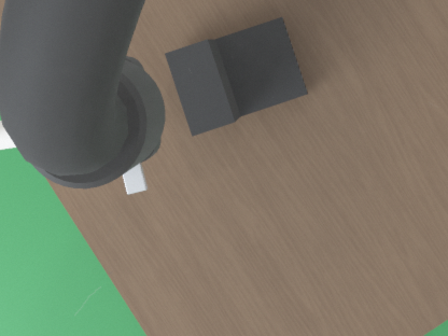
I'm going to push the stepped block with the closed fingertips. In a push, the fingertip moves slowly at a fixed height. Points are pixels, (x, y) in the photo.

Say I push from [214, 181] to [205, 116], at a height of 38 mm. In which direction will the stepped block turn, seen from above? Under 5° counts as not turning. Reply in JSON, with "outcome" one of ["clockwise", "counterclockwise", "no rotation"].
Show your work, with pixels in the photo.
In the photo, it goes mostly up.
The center of mass is at [219, 80].
The push's line passes left of the center of mass.
Pushing up, left of the center of mass, turns it clockwise.
Answer: {"outcome": "clockwise"}
